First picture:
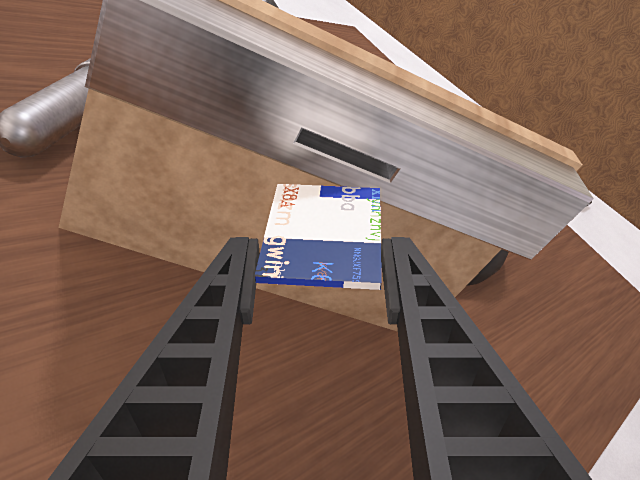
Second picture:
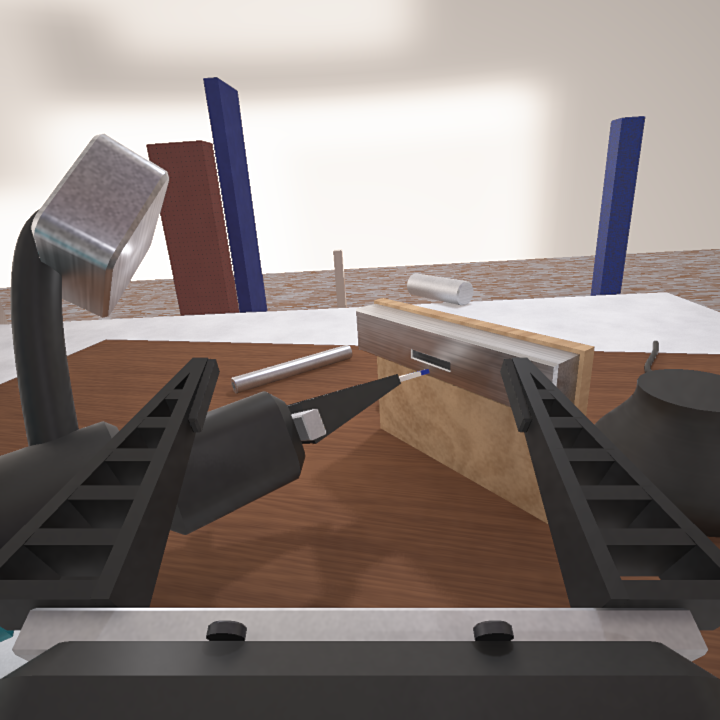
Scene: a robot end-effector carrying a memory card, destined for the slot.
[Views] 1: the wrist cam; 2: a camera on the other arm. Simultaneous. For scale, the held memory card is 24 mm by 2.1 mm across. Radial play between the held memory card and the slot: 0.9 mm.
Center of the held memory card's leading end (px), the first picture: (328, 189)
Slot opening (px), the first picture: (347, 156)
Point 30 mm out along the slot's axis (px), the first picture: (356, 239)
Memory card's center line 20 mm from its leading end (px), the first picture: (322, 243)
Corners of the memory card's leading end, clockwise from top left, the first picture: (277, 183), (379, 187), (379, 195), (278, 190)
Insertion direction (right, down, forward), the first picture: [-0.02, -0.67, 0.74]
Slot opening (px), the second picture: (429, 360)
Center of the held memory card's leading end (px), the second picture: (415, 374)
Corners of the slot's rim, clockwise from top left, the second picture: (411, 350), (449, 363), (449, 371), (411, 357)
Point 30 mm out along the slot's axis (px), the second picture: (381, 377)
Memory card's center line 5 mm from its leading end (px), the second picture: (407, 376)
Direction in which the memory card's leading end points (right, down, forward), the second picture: [0.86, -0.23, 0.46]
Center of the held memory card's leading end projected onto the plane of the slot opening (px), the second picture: (426, 370)
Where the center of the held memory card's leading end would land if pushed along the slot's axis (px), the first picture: (327, 171)
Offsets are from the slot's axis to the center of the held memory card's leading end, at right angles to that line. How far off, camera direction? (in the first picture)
3.9 mm too far from the camera.
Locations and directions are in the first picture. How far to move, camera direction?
3.9 mm toward the camera.
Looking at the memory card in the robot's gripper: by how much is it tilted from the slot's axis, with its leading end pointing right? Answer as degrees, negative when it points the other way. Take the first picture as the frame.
5
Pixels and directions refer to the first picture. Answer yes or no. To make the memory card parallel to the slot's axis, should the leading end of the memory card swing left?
Yes
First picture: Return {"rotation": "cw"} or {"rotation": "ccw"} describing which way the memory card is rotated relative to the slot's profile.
{"rotation": "ccw"}
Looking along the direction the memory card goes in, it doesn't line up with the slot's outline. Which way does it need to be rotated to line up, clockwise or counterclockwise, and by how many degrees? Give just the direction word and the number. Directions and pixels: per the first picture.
clockwise 26
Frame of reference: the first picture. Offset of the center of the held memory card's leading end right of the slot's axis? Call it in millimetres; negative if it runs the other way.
-5.2
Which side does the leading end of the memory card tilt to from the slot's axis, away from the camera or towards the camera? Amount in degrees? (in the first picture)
3° away
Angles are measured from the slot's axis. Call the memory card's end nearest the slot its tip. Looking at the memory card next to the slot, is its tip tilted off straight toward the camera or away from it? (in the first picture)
Its tip is tilted off away from the camera.
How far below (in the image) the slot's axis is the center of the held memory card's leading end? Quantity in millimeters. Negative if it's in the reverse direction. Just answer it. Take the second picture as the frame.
4.0
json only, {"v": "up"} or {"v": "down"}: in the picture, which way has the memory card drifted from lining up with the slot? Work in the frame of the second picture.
{"v": "down"}
